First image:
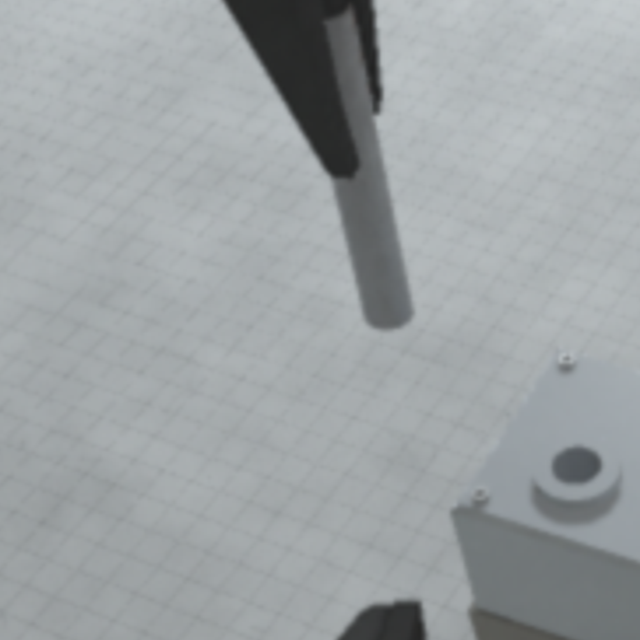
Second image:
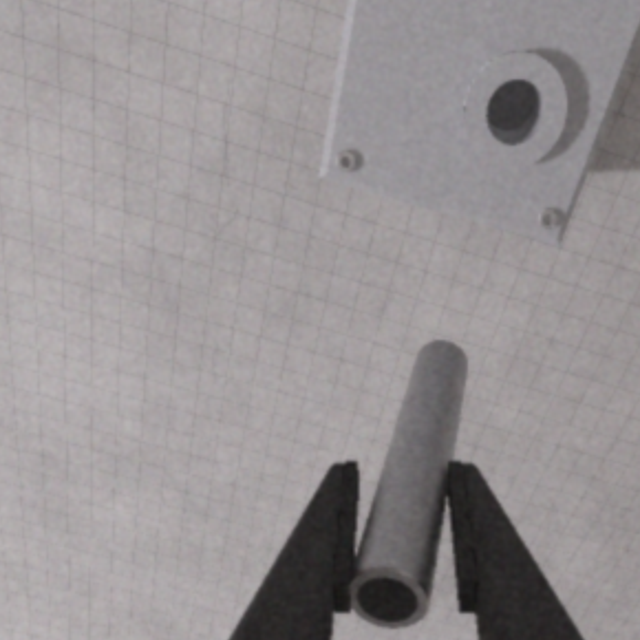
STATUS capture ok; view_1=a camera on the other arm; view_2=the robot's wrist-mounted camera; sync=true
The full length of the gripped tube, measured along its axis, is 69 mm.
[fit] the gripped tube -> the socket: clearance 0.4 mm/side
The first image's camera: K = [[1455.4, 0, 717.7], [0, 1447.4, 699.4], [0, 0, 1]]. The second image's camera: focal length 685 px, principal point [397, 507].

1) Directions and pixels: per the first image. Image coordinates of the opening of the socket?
[576, 465]
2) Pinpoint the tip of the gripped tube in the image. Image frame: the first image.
[389, 314]
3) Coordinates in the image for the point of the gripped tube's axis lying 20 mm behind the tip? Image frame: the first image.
[372, 237]
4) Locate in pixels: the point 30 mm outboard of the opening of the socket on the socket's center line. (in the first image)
[562, 372]
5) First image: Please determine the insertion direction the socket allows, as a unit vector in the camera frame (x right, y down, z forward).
[0.02, 0.53, 0.85]
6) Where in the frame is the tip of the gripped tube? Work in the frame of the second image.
[441, 365]
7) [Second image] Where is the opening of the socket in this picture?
[515, 113]
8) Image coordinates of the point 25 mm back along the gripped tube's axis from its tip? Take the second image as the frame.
[427, 426]
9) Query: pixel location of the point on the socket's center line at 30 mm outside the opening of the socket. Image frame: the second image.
[529, 140]
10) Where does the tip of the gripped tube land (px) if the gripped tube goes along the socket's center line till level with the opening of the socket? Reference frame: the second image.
[442, 311]
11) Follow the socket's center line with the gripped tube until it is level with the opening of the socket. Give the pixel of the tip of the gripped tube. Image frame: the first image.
[414, 406]
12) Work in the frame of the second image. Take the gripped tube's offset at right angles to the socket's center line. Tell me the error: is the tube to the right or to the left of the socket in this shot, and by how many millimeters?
To the left, 21 millimeters
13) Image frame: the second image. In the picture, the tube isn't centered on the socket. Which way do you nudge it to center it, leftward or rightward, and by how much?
Rightward, 21 mm
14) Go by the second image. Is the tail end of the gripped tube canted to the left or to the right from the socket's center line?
Left
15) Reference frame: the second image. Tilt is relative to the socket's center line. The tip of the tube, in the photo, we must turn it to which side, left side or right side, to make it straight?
left
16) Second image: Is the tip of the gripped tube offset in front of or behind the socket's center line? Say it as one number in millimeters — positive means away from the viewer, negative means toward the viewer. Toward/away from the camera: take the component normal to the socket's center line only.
39
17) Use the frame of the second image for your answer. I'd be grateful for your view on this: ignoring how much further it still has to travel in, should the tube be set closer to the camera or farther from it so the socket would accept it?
closer
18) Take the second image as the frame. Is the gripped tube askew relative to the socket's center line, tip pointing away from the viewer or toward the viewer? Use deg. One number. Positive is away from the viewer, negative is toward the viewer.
1
